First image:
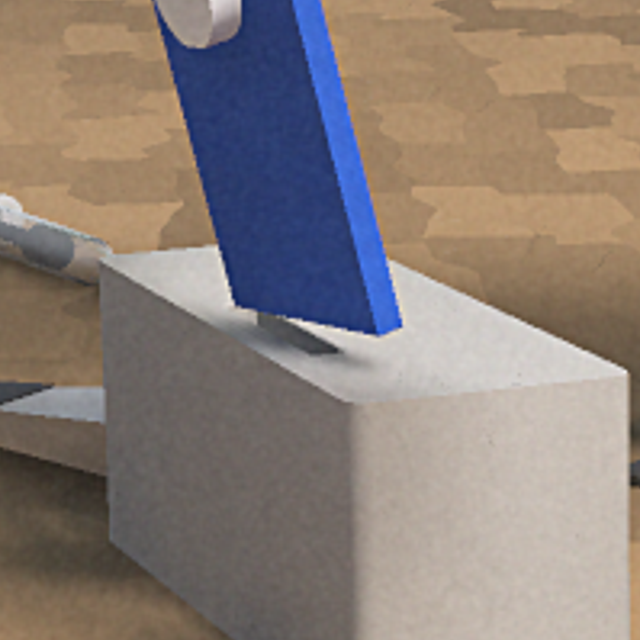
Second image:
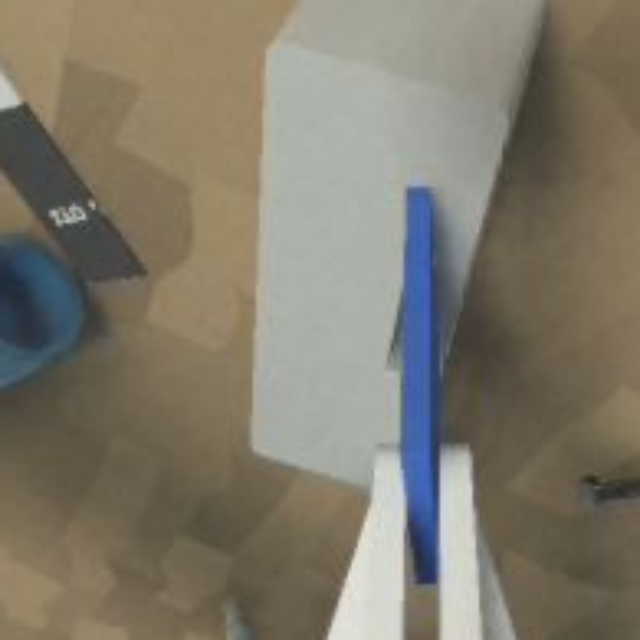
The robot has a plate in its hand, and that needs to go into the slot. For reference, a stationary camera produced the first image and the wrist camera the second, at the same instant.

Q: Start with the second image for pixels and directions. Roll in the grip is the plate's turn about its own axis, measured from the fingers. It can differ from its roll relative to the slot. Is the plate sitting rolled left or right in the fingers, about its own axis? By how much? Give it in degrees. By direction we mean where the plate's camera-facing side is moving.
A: Left, 3°
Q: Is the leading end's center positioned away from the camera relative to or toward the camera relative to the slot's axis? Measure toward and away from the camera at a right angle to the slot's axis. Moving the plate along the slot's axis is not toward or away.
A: Toward
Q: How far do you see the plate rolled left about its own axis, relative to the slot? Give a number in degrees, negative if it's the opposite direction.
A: 13
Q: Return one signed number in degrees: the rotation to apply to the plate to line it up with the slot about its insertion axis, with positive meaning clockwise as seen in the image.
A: 13
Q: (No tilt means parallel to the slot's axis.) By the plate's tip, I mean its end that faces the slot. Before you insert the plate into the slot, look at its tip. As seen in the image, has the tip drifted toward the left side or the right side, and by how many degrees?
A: The left side, 13 degrees
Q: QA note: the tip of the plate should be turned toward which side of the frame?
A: Right
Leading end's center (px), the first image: (316, 317)
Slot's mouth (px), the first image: (283, 327)
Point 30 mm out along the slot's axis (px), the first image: (276, 85)
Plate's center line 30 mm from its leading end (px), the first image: (254, 77)
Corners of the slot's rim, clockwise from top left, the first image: (222, 305), (256, 301), (347, 351), (312, 355)
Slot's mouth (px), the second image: (411, 313)
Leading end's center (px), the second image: (424, 268)
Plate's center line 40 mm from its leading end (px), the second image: (422, 479)
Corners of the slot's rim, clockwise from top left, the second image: (413, 236), (440, 244), (408, 377), (385, 370)
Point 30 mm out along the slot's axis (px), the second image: (363, 446)
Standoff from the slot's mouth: 4.1 mm
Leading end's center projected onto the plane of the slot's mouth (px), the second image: (430, 251)
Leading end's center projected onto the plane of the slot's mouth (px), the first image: (317, 350)
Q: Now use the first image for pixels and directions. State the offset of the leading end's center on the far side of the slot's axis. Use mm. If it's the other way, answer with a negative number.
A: -14.2
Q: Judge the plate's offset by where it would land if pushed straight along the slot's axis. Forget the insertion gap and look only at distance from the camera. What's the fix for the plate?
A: Move it away from the camera.
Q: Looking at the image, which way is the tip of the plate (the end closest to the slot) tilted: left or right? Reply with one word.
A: right
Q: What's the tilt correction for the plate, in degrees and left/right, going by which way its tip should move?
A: 13° left
